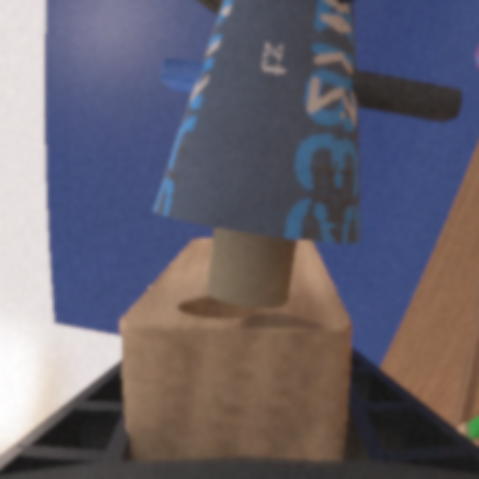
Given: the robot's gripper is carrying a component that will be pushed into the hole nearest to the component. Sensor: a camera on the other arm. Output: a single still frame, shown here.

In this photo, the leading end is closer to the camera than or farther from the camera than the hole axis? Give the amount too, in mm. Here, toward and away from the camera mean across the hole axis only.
4.1 mm closer
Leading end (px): [246, 297]
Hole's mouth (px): [223, 306]
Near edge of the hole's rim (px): [222, 318]
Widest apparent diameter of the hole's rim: 89 px
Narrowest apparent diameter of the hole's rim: 22 px
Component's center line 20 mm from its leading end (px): [269, 141]
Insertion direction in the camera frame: [-0.01, 0.99, 0.15]
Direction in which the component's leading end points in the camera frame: [-0.14, 0.98, 0.12]
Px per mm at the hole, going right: 7.4
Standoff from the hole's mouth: 2.2 mm
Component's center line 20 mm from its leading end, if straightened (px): [247, 139]
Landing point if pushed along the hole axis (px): [246, 314]
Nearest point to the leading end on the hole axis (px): [223, 290]
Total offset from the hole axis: 5.1 mm
